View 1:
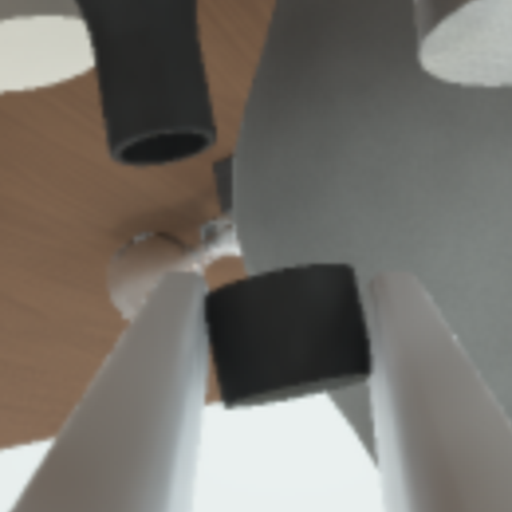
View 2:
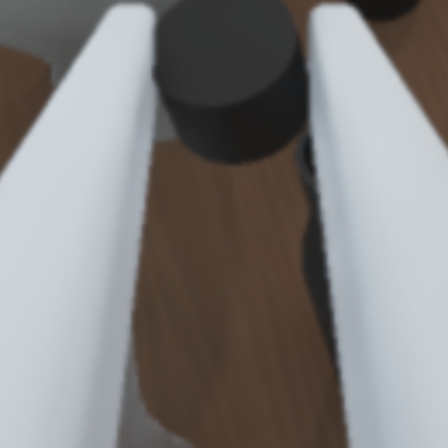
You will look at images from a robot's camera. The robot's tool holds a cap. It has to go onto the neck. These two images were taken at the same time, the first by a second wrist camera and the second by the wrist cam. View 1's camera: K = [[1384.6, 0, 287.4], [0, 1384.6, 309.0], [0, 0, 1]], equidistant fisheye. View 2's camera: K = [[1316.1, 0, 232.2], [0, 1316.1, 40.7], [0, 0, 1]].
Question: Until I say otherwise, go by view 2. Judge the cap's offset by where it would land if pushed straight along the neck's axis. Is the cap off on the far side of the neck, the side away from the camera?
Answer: No
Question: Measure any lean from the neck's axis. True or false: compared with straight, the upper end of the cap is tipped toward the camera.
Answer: False
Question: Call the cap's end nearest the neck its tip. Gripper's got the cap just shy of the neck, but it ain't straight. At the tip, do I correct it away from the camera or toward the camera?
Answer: Away
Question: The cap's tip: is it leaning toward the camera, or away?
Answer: toward
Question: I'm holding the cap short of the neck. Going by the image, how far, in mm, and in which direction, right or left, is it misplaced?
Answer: 11.8 mm, left
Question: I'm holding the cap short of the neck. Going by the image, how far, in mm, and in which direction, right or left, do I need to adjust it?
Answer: 11.8 mm, right
